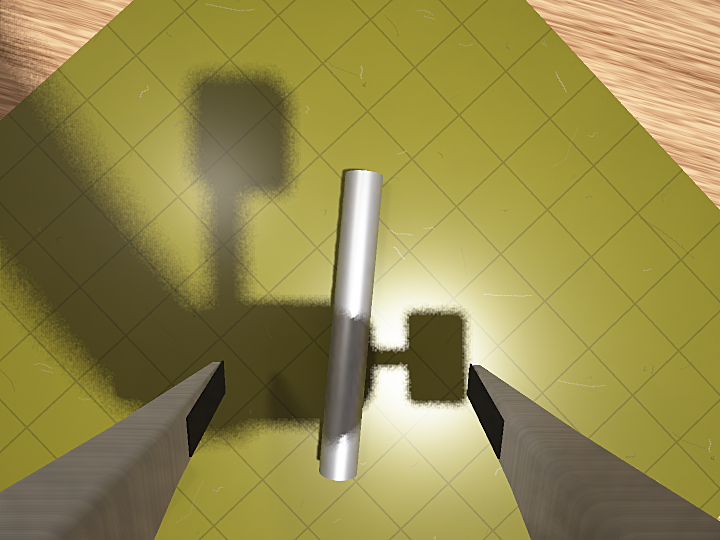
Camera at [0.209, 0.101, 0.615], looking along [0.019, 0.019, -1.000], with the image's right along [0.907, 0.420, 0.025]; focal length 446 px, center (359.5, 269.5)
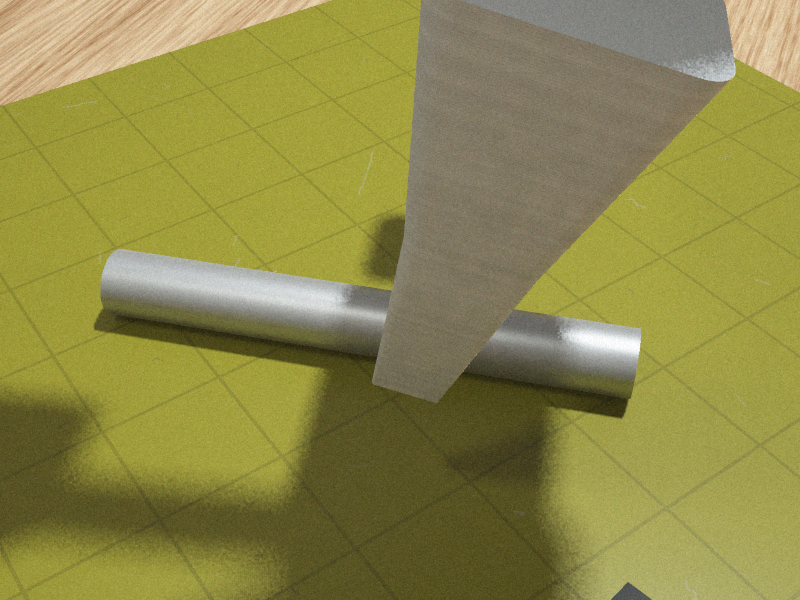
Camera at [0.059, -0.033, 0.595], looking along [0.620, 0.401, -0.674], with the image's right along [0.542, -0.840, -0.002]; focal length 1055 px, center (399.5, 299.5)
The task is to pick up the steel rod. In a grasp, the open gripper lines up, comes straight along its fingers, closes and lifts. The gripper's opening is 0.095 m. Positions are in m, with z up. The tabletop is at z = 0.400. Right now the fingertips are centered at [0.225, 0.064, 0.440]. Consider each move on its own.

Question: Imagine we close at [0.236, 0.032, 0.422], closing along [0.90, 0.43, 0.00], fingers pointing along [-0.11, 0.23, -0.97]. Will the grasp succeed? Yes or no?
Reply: No

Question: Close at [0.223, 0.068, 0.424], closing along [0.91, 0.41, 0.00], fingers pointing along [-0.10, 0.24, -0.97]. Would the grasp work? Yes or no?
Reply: No

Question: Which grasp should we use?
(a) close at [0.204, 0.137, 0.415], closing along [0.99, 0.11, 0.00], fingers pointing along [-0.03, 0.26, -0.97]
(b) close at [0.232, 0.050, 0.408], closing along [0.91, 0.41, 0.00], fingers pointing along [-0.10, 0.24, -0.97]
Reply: (b)

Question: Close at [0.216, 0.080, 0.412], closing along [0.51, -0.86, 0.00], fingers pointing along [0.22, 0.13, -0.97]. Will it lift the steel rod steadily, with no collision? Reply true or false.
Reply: false

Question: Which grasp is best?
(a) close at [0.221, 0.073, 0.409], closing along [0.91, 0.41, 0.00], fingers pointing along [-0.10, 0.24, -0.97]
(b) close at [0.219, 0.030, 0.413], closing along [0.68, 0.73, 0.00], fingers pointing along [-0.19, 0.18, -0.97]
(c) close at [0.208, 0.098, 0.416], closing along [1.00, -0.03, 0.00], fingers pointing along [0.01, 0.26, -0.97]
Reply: (a)

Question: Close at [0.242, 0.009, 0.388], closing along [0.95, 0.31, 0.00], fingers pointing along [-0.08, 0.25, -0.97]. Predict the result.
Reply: A finger hits the table on the way in.
